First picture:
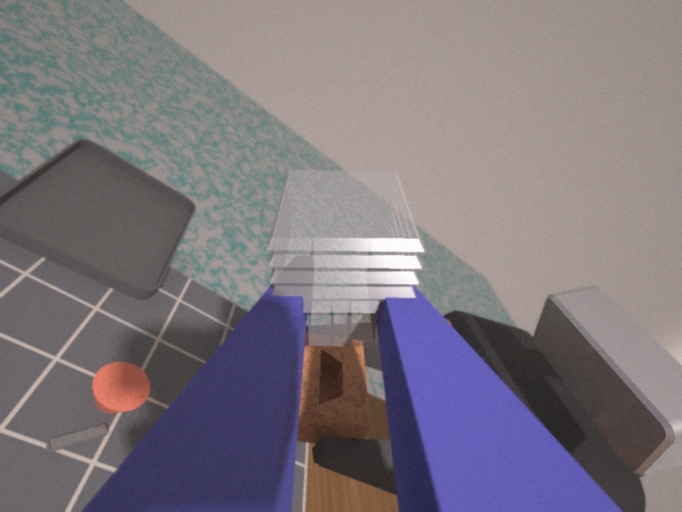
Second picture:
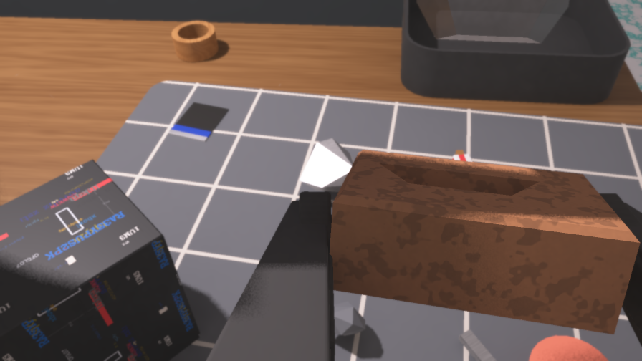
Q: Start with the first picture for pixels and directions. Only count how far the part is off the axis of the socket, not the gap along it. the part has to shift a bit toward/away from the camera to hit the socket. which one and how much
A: toward, 1 mm
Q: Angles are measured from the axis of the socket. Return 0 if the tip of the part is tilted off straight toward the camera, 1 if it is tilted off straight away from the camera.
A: 1
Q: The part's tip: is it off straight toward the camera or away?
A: Away, by 5°.
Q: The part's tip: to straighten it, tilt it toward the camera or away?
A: Toward, by 5°.
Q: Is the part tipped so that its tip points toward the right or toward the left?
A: Its tip points toward the right.
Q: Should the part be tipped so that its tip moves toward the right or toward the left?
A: Its tip should move toward the left.
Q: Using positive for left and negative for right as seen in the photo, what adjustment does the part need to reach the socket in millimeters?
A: -3 mm
